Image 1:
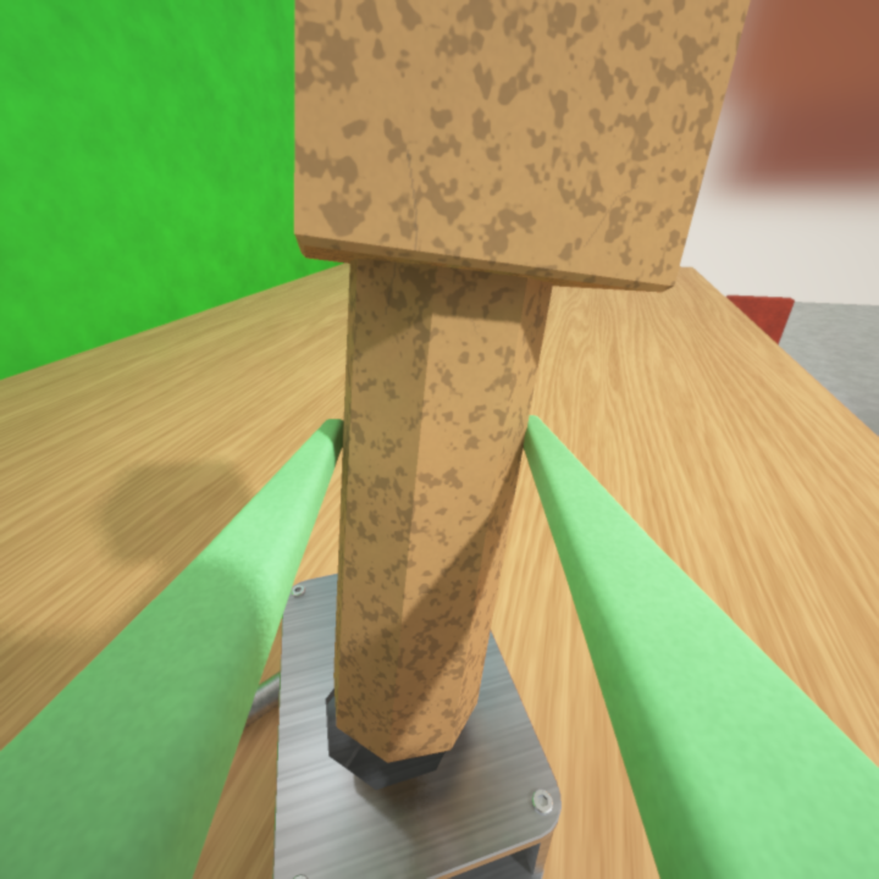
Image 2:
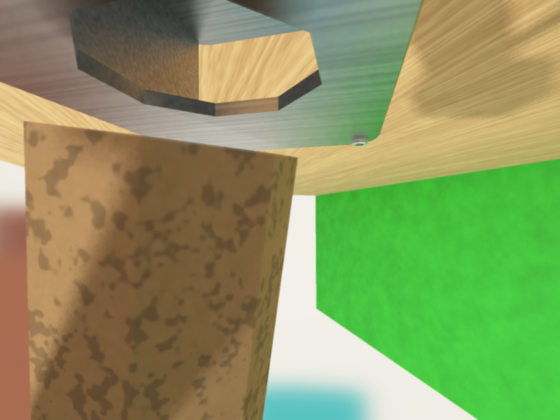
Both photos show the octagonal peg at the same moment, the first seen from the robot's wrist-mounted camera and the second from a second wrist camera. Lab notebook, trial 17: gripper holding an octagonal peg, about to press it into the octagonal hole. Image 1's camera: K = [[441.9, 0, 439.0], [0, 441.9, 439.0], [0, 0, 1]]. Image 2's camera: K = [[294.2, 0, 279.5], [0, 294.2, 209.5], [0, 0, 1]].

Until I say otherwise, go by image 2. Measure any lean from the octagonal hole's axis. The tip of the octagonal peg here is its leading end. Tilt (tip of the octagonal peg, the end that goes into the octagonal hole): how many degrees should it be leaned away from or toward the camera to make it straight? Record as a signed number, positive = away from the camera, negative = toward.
13°

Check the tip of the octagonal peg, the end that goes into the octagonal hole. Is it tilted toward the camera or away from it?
Toward the camera

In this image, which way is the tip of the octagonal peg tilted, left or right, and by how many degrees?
Right, 4 degrees

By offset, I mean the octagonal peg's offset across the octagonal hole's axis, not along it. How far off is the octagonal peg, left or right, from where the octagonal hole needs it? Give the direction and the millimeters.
4.1 mm left

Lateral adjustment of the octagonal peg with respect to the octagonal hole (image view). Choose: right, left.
Right
